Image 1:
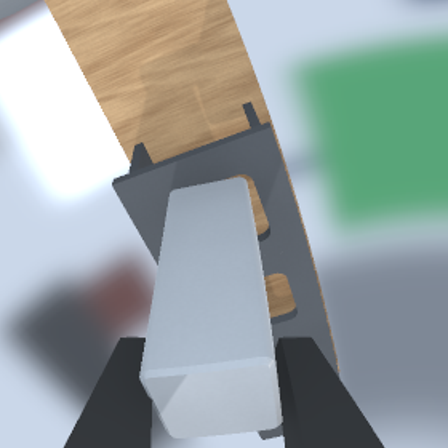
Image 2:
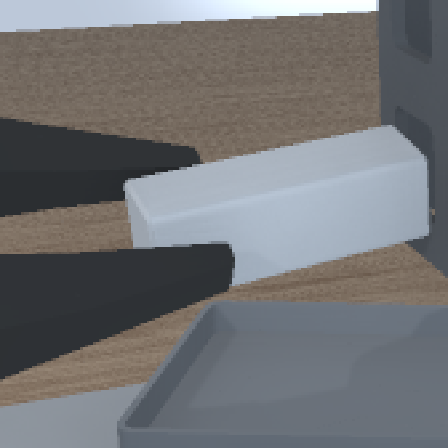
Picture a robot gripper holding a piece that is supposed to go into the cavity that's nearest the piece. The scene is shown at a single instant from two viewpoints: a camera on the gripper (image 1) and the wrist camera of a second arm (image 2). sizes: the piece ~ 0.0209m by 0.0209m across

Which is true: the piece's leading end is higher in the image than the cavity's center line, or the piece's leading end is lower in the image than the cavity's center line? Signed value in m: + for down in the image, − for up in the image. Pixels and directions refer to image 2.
0.003
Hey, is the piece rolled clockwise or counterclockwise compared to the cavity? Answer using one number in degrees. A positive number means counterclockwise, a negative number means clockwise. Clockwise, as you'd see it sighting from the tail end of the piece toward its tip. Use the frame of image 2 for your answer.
-8
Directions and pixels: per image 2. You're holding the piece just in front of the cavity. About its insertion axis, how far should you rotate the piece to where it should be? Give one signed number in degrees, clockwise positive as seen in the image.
-8°
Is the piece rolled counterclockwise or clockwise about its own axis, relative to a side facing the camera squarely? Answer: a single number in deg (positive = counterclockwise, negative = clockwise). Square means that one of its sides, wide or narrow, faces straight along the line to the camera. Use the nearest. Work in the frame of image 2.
-30
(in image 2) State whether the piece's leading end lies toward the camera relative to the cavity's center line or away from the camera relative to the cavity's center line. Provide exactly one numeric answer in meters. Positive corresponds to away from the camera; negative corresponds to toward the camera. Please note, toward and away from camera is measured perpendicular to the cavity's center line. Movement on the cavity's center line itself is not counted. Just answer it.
0.000
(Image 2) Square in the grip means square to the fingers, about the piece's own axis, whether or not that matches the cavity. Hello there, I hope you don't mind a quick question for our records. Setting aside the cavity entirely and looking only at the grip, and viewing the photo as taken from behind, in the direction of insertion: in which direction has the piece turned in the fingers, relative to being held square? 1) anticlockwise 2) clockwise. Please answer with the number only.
1
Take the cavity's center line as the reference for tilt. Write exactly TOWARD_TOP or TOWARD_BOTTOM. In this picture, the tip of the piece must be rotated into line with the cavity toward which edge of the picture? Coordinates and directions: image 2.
TOWARD_BOTTOM
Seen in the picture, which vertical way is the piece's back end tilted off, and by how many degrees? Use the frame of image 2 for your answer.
Down, 5°
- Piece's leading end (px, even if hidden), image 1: [214, 215]
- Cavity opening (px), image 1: [221, 219]
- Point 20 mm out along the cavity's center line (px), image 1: [227, 267]
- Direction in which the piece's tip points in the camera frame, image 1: [0.10, -0.47, 0.88]
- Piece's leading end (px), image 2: [412, 178]
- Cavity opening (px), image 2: [414, 164]
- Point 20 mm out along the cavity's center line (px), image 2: [330, 176]
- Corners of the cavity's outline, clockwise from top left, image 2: [393, 103], [433, 128], [435, 228], [396, 198]
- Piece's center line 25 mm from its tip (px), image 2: [307, 203]
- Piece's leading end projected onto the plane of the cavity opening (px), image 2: [416, 178]
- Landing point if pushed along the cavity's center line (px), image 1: [214, 213]
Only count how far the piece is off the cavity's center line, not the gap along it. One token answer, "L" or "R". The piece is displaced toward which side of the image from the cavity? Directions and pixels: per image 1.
L
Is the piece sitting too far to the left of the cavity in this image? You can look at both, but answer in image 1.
Yes
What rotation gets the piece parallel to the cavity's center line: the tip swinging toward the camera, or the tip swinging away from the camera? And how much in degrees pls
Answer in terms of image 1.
Toward, 4°
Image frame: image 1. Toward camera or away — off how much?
3 mm toward the camera.
